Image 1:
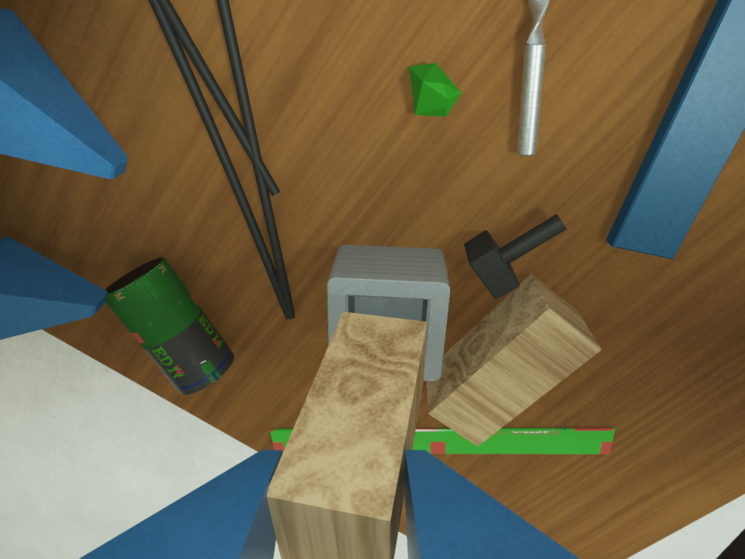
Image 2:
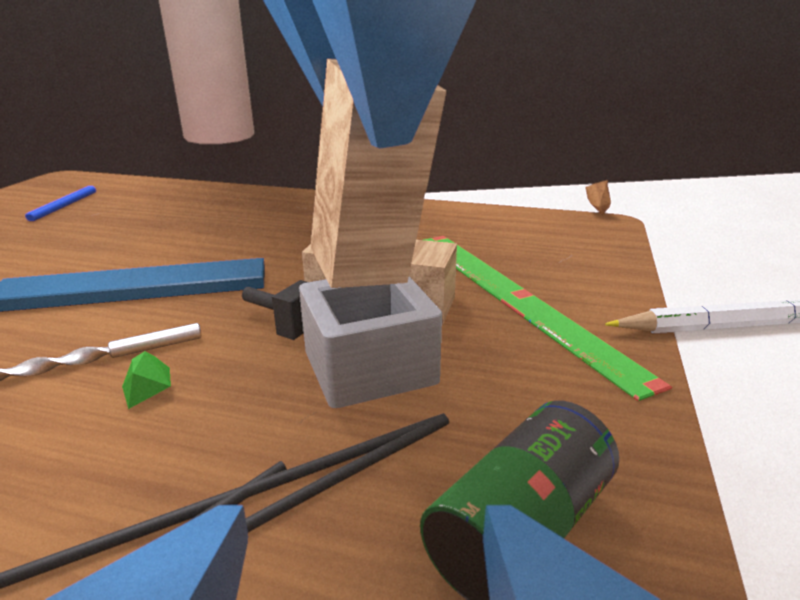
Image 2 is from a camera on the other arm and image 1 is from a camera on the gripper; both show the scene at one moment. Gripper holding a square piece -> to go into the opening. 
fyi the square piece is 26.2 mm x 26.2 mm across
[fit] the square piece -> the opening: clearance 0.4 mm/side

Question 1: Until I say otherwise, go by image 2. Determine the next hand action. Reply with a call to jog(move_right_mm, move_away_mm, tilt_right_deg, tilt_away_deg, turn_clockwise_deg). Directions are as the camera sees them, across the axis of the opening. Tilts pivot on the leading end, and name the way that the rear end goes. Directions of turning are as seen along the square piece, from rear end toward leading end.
jog(2.8, 1.1, -9, 6, 1)
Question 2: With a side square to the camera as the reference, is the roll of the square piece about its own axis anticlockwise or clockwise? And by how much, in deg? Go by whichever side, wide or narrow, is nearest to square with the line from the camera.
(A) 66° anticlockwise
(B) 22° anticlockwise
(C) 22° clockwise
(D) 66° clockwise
B
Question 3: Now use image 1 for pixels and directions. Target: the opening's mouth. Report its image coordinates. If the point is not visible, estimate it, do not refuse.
[386, 332]
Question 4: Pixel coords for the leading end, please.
[384, 348]
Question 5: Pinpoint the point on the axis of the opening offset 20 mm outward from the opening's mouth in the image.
[384, 368]
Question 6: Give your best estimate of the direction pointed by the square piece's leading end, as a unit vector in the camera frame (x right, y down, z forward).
[0.21, -0.56, 0.80]
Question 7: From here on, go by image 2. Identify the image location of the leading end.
[357, 264]
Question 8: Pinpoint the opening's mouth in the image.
[367, 298]
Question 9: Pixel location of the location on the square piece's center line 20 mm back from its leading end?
[365, 211]
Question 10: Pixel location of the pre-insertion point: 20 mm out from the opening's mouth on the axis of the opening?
[365, 245]
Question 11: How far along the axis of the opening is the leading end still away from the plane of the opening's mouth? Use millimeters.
13 mm
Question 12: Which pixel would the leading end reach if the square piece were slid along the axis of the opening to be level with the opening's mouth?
[359, 299]
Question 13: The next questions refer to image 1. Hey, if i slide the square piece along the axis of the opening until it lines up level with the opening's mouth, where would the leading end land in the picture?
[386, 325]
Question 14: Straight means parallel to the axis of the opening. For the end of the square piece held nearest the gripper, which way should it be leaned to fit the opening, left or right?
right
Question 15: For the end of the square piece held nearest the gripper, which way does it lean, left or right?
left
